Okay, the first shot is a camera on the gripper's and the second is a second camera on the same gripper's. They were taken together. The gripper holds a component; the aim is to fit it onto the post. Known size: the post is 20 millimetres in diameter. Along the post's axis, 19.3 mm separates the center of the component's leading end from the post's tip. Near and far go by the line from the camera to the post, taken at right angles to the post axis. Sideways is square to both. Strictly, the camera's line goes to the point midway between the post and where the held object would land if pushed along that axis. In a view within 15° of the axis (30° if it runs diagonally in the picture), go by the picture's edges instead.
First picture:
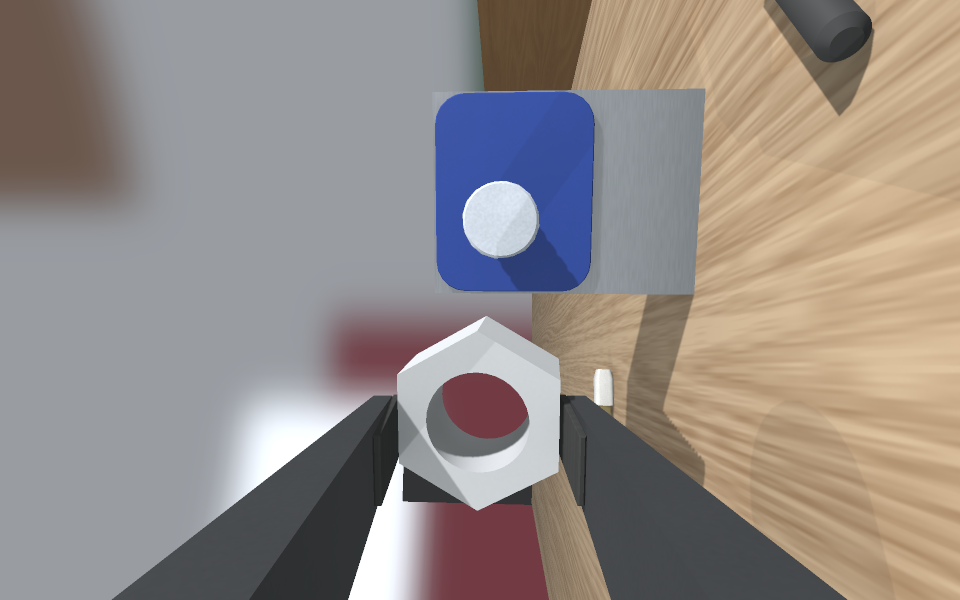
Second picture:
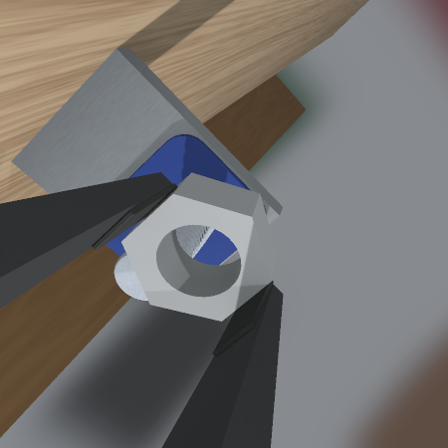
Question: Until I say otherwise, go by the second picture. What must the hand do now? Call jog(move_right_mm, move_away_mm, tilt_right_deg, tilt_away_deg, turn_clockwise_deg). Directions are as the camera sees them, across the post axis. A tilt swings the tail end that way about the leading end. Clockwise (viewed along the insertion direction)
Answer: jog(-8.1, 38.9, -4, 0, 0)
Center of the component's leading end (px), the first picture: (486, 395)
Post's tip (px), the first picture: (500, 219)
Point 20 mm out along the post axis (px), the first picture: (499, 219)
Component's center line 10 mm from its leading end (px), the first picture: (481, 410)
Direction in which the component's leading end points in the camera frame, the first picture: [0.12, -0.15, 0.98]
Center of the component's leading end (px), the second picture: (213, 233)
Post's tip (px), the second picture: (142, 277)
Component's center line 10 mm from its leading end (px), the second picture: (205, 249)
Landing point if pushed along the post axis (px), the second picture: (229, 211)
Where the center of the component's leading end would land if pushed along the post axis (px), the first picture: (489, 372)
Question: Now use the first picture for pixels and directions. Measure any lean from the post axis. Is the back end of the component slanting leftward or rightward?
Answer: It slants leftward.
